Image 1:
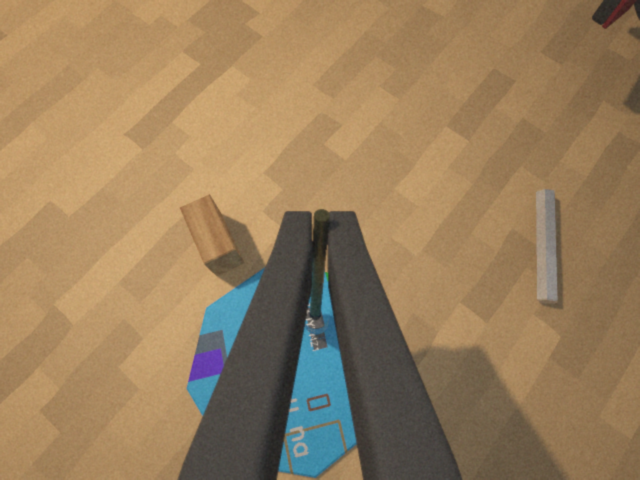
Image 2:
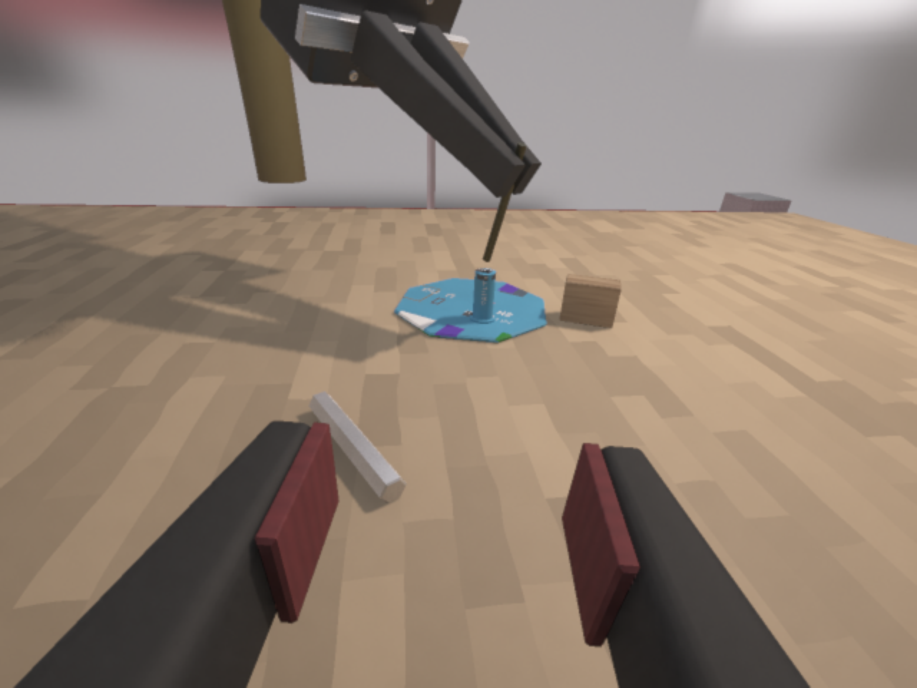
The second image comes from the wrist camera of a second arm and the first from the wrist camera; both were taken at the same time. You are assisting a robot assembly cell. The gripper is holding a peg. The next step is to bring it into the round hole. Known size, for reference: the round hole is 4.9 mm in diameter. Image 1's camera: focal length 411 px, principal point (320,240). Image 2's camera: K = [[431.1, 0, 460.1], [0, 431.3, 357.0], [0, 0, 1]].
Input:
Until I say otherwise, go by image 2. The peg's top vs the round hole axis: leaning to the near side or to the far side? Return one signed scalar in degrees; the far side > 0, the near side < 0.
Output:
-12.9
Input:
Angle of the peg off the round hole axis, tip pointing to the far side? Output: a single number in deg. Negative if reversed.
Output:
+12.9
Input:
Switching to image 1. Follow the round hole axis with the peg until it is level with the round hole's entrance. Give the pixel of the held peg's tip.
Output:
(315,313)
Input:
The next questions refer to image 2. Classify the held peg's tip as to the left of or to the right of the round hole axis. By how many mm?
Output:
0 mm
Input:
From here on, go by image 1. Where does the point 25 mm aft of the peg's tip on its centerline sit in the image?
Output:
(317,279)
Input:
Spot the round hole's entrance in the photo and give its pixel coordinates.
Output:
(315,313)
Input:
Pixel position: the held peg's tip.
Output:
(315,311)
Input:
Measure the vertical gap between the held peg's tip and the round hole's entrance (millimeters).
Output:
7
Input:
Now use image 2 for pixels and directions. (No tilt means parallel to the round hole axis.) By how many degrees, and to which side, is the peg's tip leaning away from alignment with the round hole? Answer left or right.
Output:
12.1 degrees, left
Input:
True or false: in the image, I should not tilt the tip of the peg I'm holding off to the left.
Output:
True
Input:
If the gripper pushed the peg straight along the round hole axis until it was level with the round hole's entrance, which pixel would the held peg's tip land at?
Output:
(485,271)
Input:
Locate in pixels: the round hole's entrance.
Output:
(485,271)
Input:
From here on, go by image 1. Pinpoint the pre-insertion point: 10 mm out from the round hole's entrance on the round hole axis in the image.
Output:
(315,310)
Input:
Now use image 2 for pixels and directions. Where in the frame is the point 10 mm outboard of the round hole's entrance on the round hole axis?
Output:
(486,253)
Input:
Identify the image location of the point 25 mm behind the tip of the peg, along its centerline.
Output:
(499,217)
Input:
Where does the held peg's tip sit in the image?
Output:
(486,259)
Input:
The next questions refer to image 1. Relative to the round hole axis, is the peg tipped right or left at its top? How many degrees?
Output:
2.2 deg right
